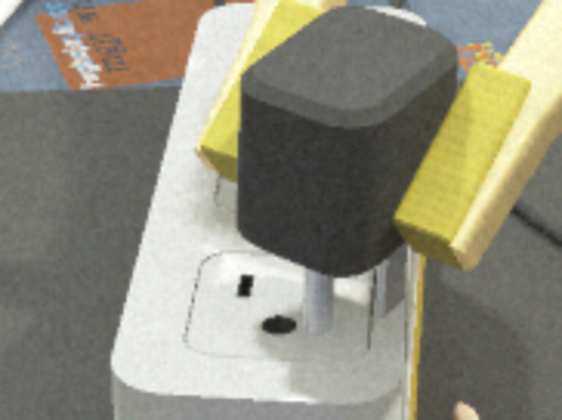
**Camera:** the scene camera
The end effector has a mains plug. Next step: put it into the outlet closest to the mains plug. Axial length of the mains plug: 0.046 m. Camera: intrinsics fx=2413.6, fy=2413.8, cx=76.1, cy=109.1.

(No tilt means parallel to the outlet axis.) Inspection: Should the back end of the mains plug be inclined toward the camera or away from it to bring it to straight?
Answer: The back end should be inclined 3° away from the camera.
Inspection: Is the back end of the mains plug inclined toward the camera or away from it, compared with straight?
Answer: The back end is inclined 3° toward the camera.
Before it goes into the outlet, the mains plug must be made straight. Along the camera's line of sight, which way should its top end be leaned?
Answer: Away from the camera
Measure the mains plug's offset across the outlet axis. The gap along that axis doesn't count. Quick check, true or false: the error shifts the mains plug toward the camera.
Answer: True
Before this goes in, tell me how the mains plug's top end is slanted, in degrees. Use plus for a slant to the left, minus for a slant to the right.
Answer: -2°
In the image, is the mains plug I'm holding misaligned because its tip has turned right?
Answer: No
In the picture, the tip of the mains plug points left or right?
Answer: left
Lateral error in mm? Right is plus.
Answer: 8.7 mm
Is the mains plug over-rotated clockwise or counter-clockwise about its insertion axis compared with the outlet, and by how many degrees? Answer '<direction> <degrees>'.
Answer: clockwise 28
